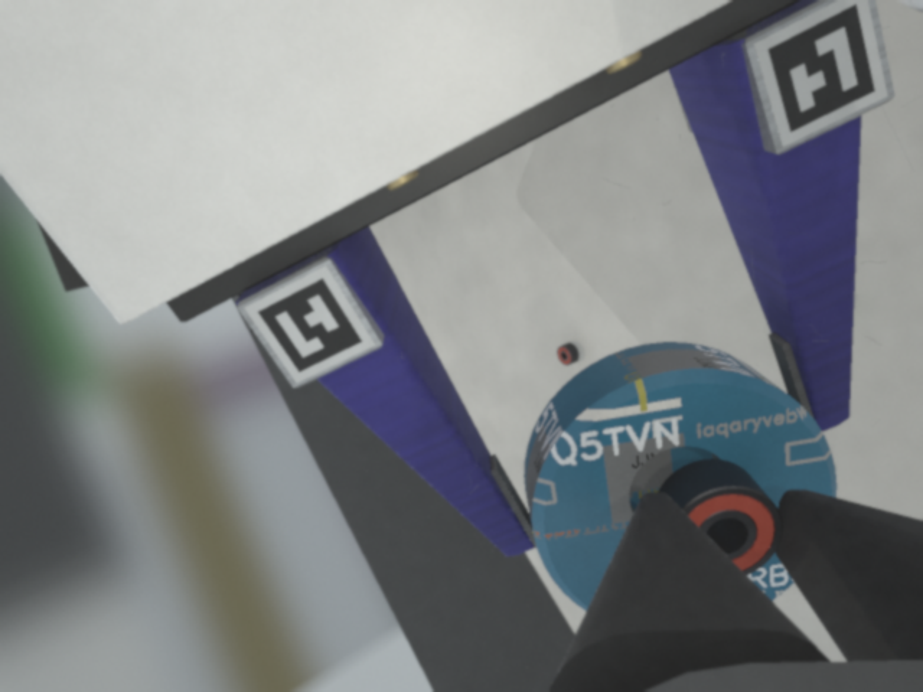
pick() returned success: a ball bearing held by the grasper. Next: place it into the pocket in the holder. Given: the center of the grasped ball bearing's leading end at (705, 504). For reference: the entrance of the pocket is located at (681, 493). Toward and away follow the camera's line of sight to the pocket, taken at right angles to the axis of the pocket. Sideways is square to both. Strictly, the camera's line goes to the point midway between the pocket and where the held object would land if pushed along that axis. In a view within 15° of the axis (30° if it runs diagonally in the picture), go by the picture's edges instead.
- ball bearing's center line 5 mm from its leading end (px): (716, 520)
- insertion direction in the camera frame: [0.00, -0.30, 0.95]
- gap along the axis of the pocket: 1.8 mm
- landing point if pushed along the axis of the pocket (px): (702, 499)

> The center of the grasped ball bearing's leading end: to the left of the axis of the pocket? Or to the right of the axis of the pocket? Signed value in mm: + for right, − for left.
+2.7

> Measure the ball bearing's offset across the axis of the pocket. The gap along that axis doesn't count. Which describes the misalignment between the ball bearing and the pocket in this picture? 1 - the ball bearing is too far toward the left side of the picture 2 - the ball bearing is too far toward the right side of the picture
2

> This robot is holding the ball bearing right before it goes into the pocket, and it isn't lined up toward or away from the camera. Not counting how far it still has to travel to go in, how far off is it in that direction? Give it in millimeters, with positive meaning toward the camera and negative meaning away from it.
-3.7 mm

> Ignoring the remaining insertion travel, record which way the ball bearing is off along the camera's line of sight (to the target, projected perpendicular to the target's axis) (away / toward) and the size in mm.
Away, 3.7 mm

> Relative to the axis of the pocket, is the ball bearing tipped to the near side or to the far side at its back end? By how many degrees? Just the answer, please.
far side, 1°

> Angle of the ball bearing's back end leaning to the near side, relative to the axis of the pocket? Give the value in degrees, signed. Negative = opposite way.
-1
